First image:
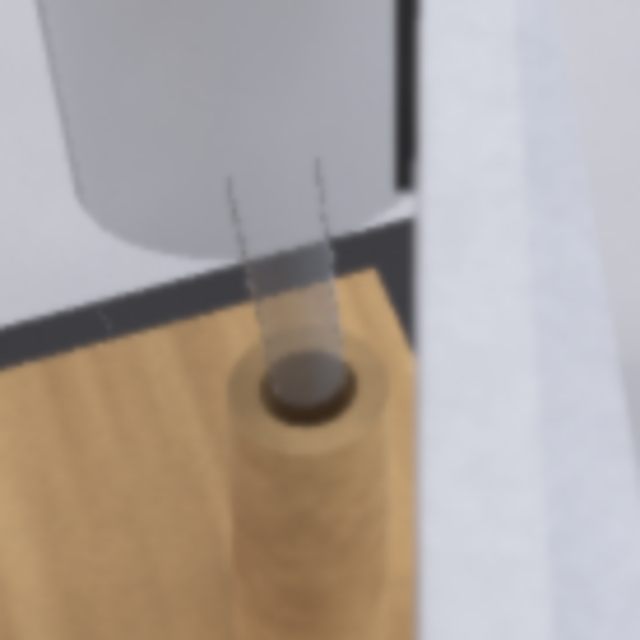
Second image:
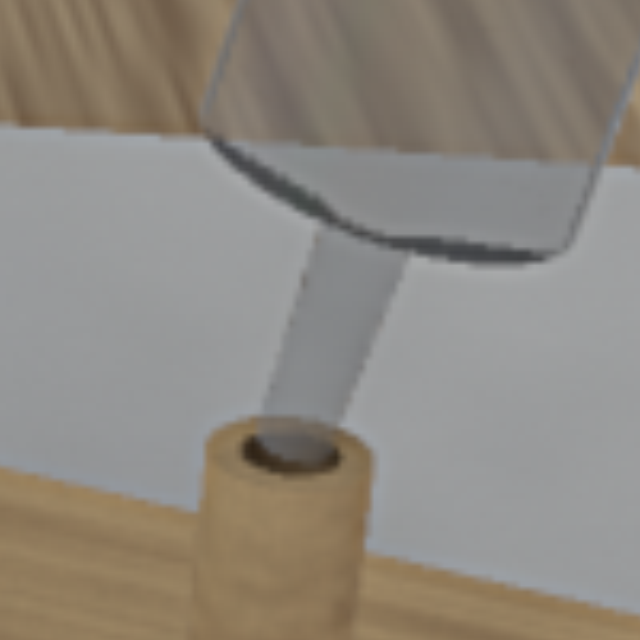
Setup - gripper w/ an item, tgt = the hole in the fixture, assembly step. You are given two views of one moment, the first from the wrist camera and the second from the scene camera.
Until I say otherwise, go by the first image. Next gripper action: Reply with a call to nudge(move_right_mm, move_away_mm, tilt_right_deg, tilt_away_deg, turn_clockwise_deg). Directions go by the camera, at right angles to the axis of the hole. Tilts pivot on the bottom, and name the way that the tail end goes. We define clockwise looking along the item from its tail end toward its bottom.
nudge(-0.1, 0.0, 7, -10, 0)
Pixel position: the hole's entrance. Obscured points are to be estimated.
[308, 388]
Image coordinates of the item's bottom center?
[309, 381]
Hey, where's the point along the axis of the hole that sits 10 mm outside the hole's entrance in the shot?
[307, 275]
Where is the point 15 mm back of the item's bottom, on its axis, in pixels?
[274, 182]
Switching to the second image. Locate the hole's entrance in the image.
[290, 453]
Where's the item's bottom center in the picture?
[290, 444]
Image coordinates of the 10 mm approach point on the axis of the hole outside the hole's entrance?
[307, 299]
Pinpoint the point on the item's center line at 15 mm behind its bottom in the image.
[371, 220]
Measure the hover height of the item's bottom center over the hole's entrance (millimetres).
0.6
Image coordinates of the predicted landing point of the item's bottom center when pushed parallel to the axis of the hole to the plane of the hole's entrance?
[289, 453]
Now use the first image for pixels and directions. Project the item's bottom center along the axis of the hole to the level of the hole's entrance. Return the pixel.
[309, 388]
